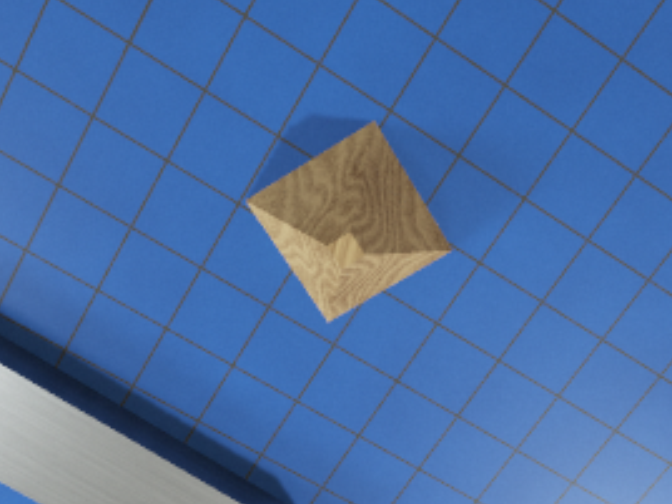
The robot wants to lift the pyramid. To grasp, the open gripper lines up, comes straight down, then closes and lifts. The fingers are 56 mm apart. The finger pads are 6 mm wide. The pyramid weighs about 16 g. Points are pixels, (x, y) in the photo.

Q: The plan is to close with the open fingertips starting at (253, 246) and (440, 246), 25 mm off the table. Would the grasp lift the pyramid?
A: No.
